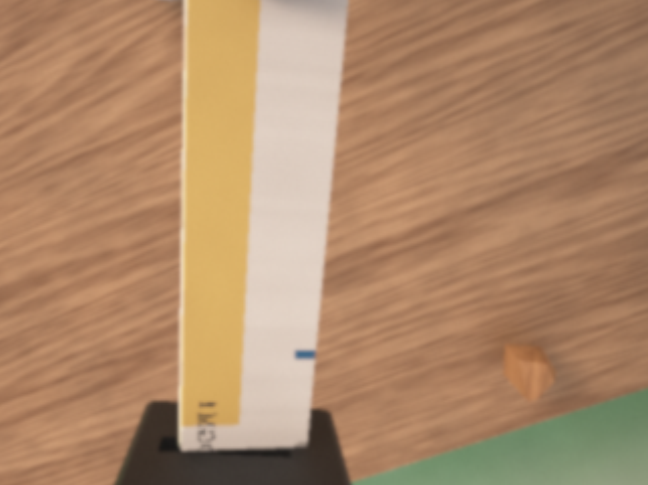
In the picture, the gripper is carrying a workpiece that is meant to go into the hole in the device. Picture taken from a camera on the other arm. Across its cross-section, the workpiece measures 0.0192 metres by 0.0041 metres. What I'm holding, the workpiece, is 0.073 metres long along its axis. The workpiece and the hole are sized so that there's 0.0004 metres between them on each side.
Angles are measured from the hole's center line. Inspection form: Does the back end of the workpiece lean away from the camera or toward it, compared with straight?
The back end leans 3.4° away from the camera.
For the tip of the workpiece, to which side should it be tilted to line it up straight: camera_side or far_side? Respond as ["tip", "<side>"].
["tip", "far_side"]
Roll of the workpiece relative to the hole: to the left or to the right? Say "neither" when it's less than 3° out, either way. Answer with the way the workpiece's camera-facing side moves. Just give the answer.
Right
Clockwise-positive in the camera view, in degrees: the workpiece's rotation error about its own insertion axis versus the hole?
-11.2°
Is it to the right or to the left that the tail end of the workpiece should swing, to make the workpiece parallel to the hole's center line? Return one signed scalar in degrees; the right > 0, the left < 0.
0.2
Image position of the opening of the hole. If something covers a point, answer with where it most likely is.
[225, 446]
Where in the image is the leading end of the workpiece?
[243, 443]
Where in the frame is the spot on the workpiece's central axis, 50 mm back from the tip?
[262, 77]
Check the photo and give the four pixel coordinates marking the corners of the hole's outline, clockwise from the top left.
[162, 436], [289, 442], [291, 457], [157, 451]
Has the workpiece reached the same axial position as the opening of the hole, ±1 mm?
Yes
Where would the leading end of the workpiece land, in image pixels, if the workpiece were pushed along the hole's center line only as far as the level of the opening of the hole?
[242, 445]
